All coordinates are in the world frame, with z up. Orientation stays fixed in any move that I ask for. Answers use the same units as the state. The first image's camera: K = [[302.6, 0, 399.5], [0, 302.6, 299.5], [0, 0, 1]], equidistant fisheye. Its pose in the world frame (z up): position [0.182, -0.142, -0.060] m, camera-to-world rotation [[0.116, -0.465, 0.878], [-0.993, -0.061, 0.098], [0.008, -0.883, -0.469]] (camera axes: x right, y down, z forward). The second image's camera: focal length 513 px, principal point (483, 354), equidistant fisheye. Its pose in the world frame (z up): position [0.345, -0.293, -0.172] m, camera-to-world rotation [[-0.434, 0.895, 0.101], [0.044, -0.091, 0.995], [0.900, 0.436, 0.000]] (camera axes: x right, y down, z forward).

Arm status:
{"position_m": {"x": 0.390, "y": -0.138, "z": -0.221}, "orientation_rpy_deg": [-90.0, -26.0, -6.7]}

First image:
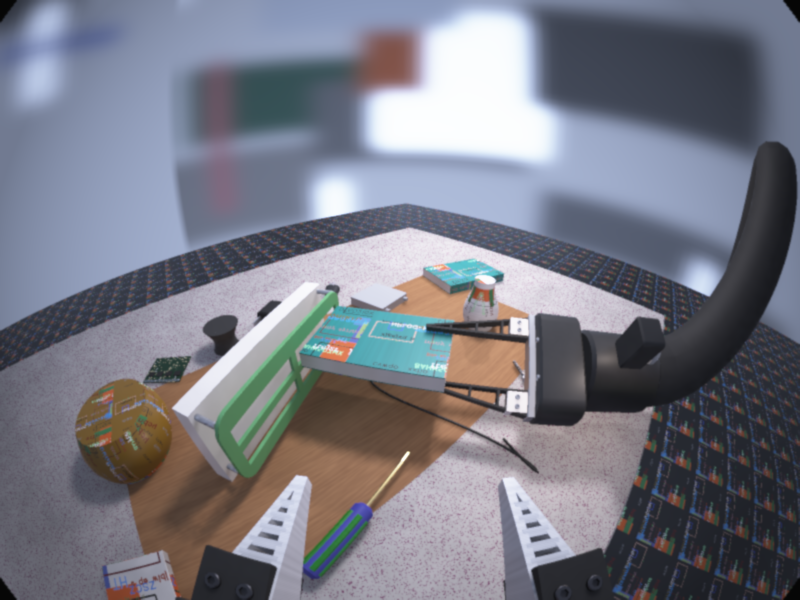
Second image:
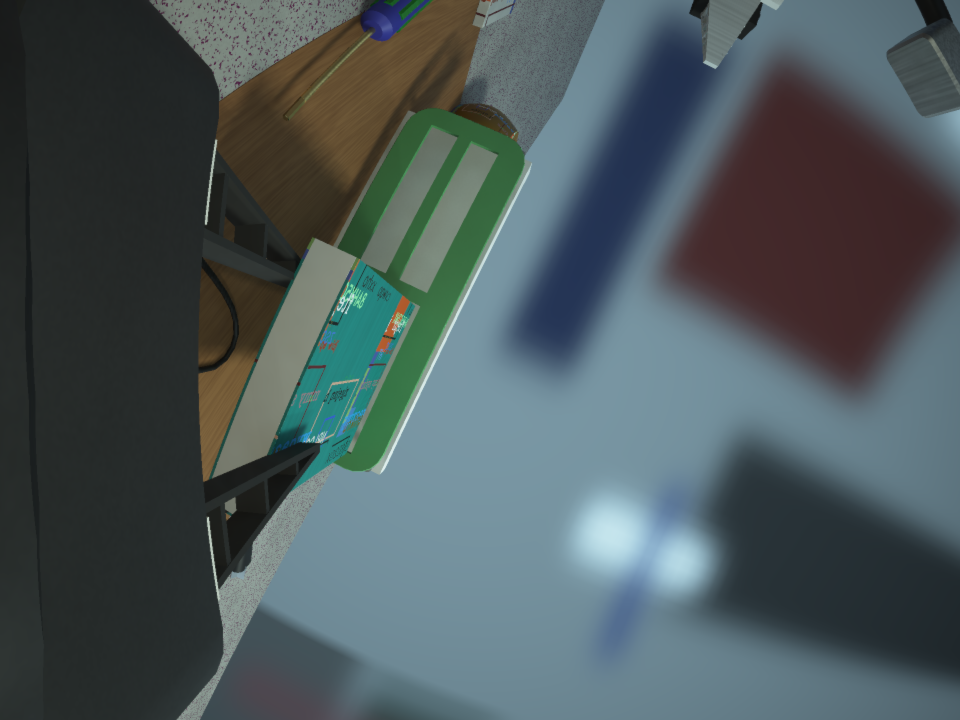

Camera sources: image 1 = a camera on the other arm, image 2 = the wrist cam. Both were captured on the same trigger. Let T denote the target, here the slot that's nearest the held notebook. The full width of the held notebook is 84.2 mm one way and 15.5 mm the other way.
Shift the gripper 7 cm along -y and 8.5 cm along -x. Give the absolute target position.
{"x": 0.305, "y": -0.208, "z": -0.221}
